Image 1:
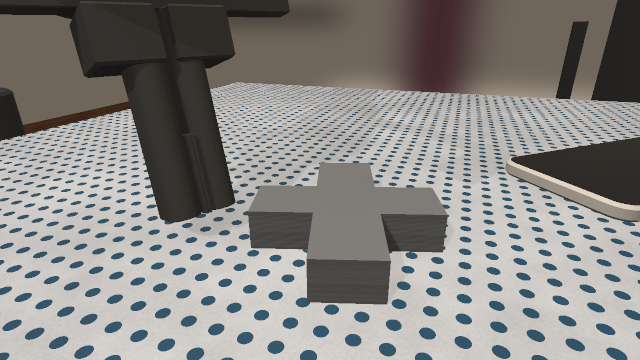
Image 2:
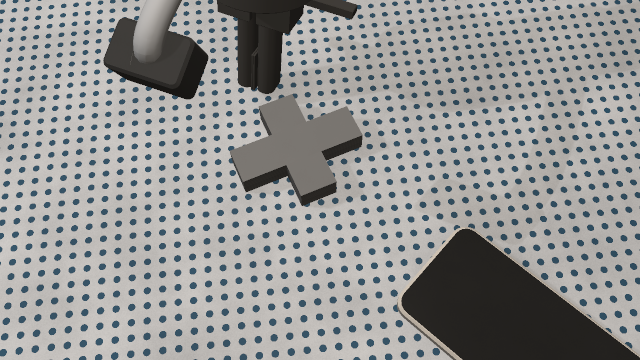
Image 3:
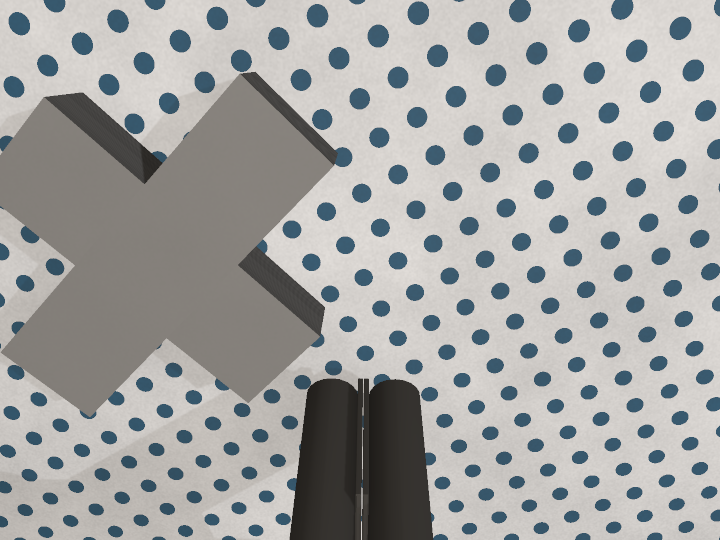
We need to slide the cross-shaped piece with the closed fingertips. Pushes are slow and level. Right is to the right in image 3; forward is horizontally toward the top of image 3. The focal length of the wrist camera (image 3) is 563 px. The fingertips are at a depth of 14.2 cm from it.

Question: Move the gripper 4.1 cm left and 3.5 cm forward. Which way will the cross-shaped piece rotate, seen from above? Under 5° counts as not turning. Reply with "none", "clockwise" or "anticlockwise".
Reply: none

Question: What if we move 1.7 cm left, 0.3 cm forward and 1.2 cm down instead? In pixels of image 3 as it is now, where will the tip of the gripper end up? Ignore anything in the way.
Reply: [299, 372]
